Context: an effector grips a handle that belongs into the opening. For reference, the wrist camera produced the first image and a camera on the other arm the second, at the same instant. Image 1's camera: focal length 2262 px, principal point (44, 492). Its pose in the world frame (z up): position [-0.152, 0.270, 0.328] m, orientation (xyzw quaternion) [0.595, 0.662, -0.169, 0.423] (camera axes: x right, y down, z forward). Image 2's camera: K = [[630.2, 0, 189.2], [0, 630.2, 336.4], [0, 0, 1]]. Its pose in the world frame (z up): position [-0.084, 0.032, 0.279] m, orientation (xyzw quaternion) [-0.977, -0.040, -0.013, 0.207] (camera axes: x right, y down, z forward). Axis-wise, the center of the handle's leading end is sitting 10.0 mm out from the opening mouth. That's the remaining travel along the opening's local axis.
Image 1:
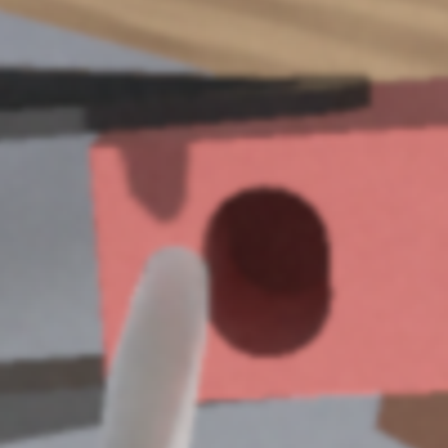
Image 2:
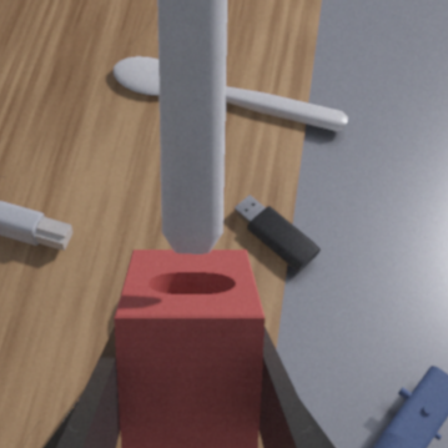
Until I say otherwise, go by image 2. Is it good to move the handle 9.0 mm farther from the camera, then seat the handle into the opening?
No. Tilt the handle's rear end 3 deg closer to the camera, pivoting on its leading end. Roll it 4 deg counterclockwise, as seen from its rear end. Then make that move, and guide it straight in.
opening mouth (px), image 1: (266, 272)
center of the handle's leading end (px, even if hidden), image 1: (175, 295)
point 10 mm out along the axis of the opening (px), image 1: (260, 291)
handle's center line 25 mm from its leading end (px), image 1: (163, 348)
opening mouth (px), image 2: (191, 282)
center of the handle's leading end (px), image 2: (192, 251)
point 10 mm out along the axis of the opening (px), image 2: (191, 238)
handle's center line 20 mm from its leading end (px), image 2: (192, 148)
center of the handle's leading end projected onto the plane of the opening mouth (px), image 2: (192, 297)
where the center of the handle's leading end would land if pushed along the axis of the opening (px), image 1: (184, 277)
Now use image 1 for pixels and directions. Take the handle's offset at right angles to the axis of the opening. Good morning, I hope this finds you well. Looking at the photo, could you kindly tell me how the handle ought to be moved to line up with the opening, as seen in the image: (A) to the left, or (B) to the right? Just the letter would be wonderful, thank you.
B
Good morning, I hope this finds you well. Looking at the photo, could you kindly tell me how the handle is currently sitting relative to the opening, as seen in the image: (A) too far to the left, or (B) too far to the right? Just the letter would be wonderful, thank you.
A
